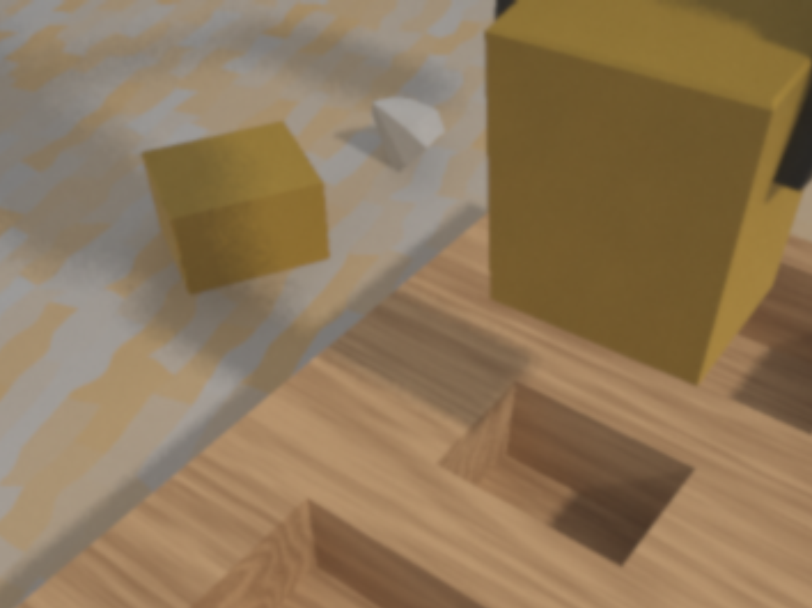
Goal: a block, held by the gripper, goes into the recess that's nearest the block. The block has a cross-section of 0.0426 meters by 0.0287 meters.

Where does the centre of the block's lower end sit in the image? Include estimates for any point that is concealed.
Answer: (627, 295)

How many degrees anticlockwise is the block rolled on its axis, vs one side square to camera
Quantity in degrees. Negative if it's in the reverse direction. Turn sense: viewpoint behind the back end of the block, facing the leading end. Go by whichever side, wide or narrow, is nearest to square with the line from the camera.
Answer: -23

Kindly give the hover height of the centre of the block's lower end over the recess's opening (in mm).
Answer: 44.0 mm

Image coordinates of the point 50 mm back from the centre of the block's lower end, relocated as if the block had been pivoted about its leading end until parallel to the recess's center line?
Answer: (700, 2)

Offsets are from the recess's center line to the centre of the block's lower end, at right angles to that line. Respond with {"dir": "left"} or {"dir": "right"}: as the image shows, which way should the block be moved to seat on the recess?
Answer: {"dir": "left"}

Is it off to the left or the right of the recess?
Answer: right

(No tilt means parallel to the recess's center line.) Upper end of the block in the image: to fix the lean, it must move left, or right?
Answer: right

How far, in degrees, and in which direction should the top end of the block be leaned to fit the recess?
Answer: 4° to the right

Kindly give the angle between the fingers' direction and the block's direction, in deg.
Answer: 11 degrees

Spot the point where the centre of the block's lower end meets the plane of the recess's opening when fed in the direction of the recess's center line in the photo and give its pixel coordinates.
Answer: (587, 454)

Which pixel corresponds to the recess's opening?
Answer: (564, 466)

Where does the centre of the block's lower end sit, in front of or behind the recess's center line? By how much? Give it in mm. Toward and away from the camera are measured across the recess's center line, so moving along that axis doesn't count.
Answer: behind, 5.0 mm

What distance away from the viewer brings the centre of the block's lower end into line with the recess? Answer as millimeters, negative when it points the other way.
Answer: -5.0

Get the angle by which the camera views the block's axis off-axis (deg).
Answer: 48 degrees

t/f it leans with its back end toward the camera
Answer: true
